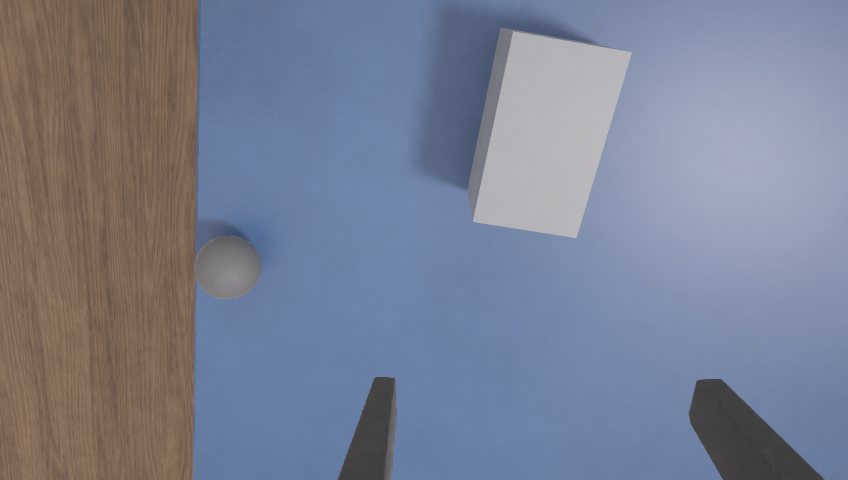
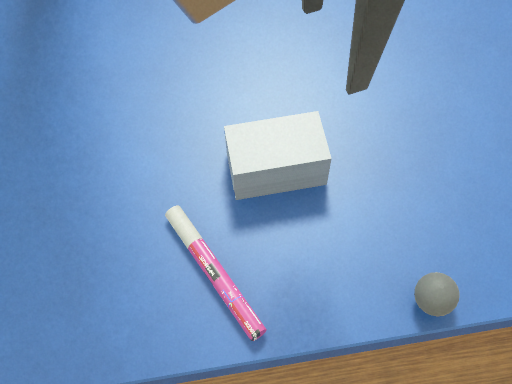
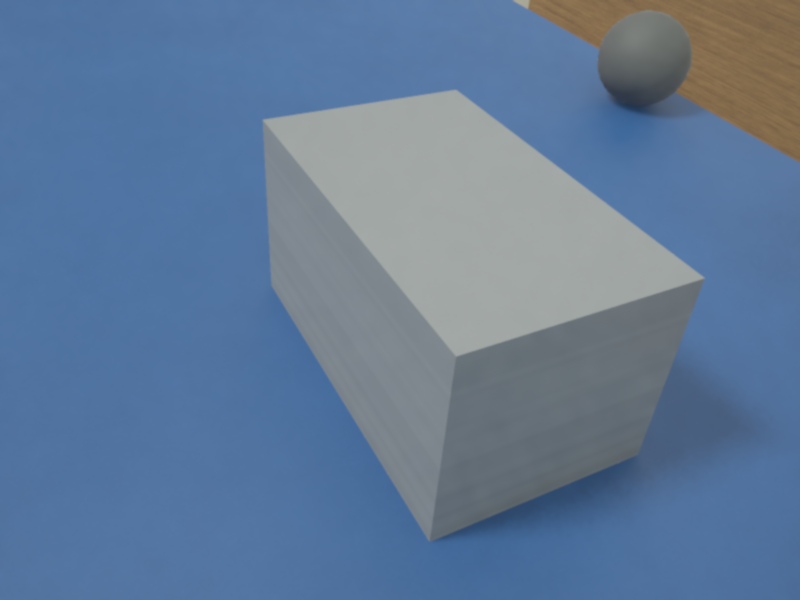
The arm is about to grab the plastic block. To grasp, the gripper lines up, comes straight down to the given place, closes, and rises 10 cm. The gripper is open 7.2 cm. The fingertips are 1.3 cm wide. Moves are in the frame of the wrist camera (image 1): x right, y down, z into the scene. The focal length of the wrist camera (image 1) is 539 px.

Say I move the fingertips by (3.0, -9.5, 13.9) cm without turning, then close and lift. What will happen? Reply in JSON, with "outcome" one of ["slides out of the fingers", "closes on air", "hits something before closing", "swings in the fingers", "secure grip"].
{"outcome": "secure grip"}

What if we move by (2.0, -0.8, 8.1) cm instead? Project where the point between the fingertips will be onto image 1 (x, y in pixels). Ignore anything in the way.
(548, 316)

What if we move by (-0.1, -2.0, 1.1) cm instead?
(530, 310)

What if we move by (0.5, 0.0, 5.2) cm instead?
(525, 352)

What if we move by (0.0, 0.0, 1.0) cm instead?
(535, 386)

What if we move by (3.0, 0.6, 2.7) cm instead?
(627, 391)

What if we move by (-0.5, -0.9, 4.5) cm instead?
(497, 330)

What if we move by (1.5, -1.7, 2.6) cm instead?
(574, 313)
